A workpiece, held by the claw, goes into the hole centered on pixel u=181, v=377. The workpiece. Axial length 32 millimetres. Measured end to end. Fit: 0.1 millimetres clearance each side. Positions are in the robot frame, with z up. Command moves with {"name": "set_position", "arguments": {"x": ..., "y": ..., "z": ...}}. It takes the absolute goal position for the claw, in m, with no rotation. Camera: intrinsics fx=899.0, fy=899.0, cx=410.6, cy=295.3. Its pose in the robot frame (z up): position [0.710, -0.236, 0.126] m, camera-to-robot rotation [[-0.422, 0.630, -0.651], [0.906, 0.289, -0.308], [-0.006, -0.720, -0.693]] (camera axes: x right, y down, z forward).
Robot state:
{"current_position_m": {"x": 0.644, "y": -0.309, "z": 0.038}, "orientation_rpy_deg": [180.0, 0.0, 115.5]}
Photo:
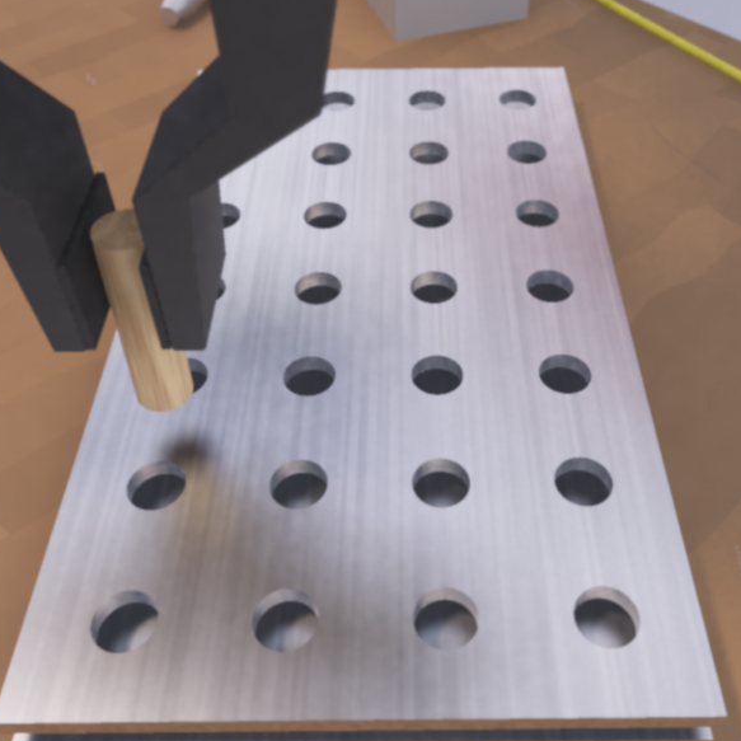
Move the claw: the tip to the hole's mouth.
{"name": "set_position", "arguments": {"x": 0.636, "y": -0.314, "z": 0.030}}
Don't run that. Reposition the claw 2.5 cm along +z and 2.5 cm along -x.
{"name": "set_position", "arguments": {"x": 0.619, "y": -0.309, "z": 0.063}}
